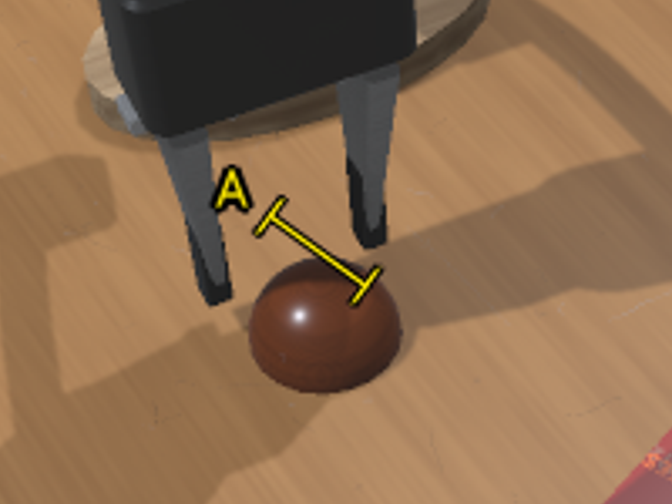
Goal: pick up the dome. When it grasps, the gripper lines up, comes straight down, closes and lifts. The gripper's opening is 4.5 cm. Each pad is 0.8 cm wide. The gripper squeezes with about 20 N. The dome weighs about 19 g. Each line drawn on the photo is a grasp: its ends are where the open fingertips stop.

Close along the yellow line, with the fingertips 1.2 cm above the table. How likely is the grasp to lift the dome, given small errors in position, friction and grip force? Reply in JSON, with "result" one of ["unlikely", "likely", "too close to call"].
{"result": "unlikely"}
